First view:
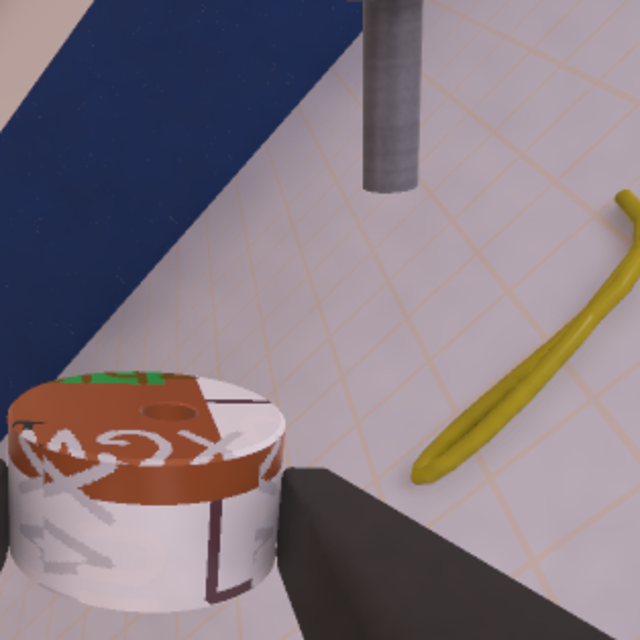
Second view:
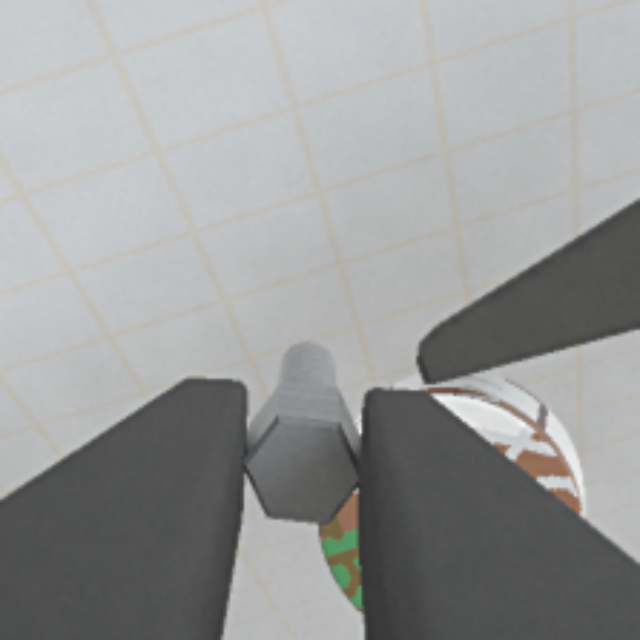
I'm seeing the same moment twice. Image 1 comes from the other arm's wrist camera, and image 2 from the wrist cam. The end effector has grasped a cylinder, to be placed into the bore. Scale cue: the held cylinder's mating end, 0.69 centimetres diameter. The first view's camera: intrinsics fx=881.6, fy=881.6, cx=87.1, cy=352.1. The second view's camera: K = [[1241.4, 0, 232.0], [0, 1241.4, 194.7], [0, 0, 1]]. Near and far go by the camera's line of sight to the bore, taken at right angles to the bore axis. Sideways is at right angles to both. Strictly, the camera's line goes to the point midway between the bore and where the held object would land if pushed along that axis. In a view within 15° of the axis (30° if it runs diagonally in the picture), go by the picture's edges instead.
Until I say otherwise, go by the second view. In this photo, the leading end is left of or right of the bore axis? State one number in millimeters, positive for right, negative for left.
-23.7
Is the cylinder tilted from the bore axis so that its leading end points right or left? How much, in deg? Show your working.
Leading end at [307, 370]
30 mm back along its center line: [303, 452]
If it were straight, that would be at [242, 430]
The difference has a component of 63.7 px right
At about 10.31 px/mm, that's 63.7 / 10.31 = 6.2 mm
Its tail end leans asin(6.2 / 30) = 12° that way, so its leading end points left
Final answer: left, 12°
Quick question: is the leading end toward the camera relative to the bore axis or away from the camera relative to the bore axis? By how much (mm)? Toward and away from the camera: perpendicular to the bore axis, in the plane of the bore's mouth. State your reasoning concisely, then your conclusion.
The second view: leading end at [307, 370], bore at [441, 503]
The first view: leading end at [390, 186], bore at [169, 410]
Let g be the gap along the axis, d the offset away from the second view's camera, and s the offset to the right in the second view
s ≈ -23.7 mm
In the second view it looks -8.7 mm out along the axis: 0.32 g + 0.93 d + 0.19 s = -8.7
In the first view it looks 30.6 mm out along the axis: 0.95 g + 0.24 d - 0.22 s = 30.6
Solving: g = 30.5 mm, d = -15.0 mm
Final answer: toward, 15.0 mm
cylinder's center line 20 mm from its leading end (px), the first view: [392, 24]
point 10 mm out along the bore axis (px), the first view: [171, 340]
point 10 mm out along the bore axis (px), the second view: [433, 526]
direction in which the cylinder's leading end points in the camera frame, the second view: [0.07, -0.13, 0.99]
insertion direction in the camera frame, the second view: [0.27, -0.06, 0.96]
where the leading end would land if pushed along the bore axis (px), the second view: [352, 328]
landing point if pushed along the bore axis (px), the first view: [367, 408]
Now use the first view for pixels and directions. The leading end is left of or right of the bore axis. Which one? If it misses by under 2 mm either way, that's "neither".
right
